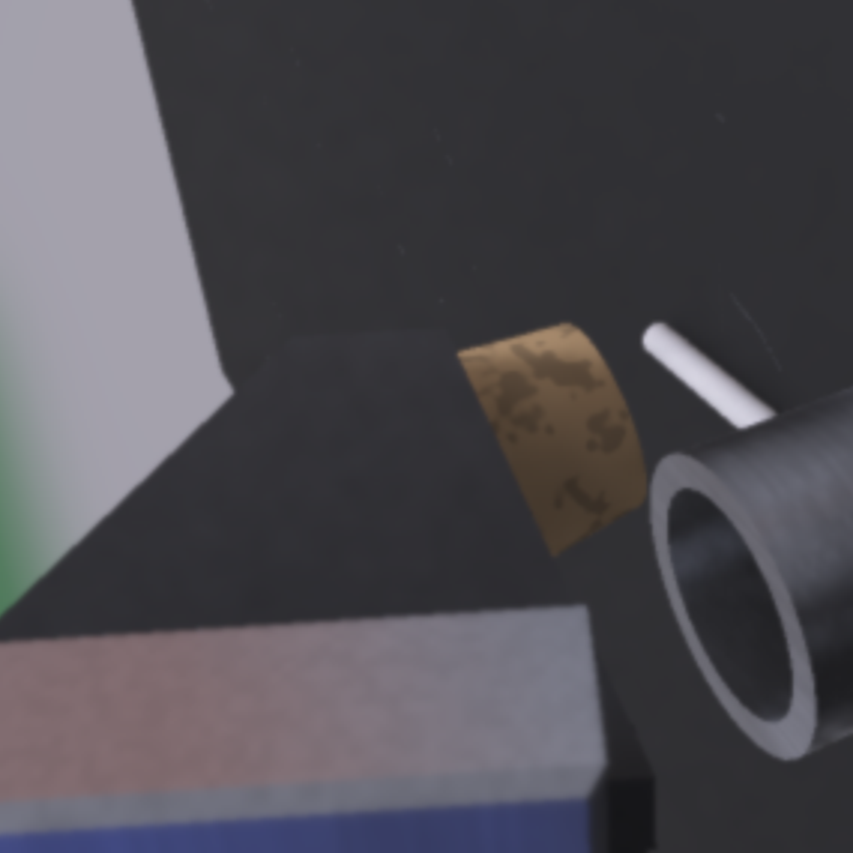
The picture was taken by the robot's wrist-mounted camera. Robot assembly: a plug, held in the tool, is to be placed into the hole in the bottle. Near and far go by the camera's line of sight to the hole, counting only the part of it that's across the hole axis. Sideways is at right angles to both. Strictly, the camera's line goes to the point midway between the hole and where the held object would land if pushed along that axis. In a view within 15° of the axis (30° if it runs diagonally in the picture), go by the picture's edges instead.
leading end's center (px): [599, 414]
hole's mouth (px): [725, 603]
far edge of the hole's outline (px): [685, 610]
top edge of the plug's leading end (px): [560, 326]
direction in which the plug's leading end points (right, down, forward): [0.91, -0.32, 0.27]
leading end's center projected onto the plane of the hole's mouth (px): [652, 396]
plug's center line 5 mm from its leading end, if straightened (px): [540, 435]
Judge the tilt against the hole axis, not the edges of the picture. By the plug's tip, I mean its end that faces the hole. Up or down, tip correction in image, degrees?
Down 3°
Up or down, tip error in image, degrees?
Up 3°
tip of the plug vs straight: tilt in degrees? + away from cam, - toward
-3°
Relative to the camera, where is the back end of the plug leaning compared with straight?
Away from the camera
